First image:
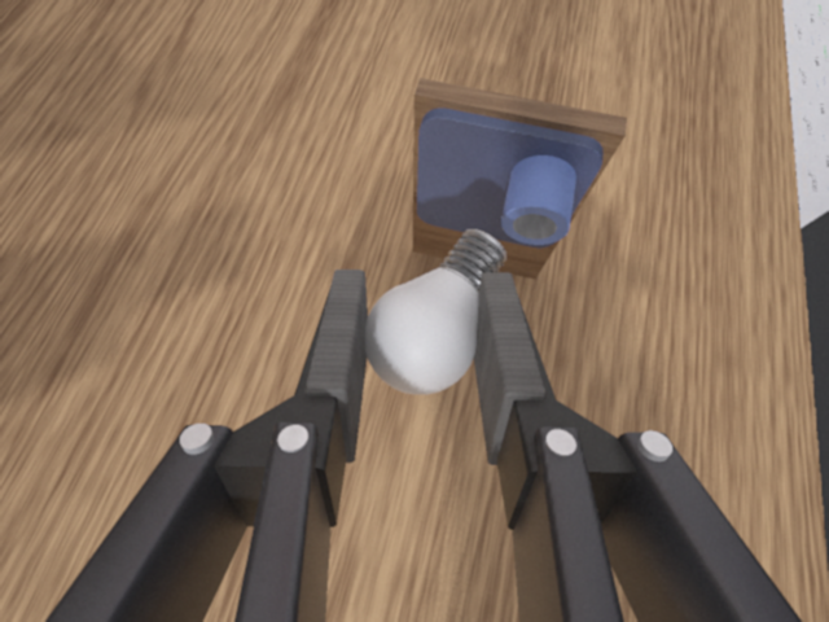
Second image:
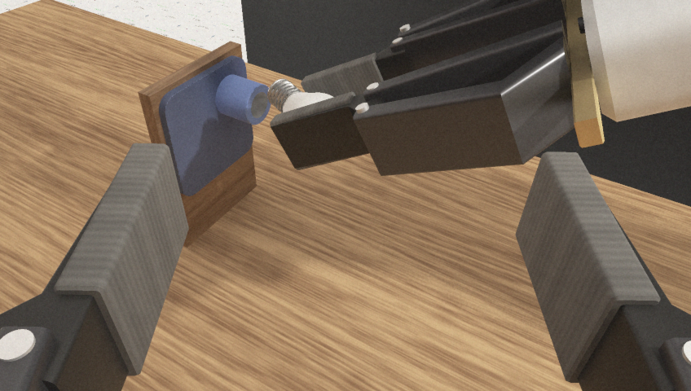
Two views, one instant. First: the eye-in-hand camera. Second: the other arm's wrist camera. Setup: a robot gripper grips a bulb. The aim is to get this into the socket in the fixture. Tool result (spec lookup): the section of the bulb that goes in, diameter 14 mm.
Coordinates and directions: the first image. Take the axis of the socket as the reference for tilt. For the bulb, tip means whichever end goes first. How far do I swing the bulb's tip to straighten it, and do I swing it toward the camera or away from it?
3°, away from the camera
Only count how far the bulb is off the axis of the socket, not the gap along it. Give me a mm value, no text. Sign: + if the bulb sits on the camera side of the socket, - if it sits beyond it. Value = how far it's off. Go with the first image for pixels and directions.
26
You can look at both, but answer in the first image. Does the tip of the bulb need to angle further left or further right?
Further left
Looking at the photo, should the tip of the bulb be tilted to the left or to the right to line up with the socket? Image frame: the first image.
To the left.
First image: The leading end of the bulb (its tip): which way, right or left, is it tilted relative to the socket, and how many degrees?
Right, 22°
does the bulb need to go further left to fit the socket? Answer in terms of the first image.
no
